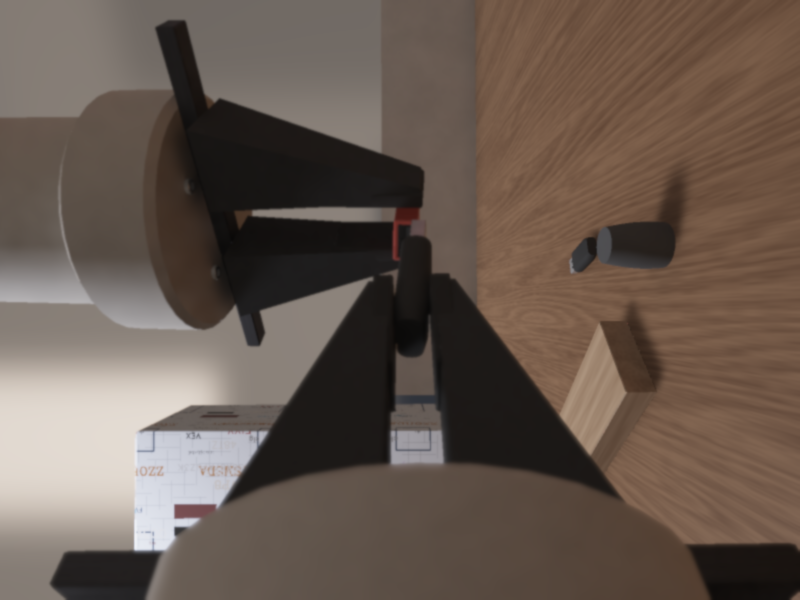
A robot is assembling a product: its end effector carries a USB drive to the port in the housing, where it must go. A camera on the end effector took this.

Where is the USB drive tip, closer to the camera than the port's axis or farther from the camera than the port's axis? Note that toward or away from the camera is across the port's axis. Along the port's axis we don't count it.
closer
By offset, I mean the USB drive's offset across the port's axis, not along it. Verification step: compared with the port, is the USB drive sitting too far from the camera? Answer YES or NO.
NO
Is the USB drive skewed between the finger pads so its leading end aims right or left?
right
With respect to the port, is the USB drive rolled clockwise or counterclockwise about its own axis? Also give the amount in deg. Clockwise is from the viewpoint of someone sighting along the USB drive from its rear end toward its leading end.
counterclockwise, 3 degrees
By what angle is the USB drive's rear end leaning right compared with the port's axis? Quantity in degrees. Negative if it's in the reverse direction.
0
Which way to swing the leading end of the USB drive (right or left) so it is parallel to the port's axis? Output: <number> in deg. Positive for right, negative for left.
0
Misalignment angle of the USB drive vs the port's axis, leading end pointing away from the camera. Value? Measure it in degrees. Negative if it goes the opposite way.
-5
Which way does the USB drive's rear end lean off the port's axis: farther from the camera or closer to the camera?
farther
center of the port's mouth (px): [405, 241]
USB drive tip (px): [419, 234]
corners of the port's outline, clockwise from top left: [397, 224], [414, 224], [412, 258], [397, 257]
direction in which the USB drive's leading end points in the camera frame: [0.09, -0.69, 0.72]
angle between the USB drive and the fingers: 6 degrees
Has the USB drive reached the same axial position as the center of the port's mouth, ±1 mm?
yes
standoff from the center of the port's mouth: 0.7 mm
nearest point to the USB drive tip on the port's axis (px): [405, 242]
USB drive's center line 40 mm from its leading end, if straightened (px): [412, 318]
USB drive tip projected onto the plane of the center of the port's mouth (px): [419, 233]
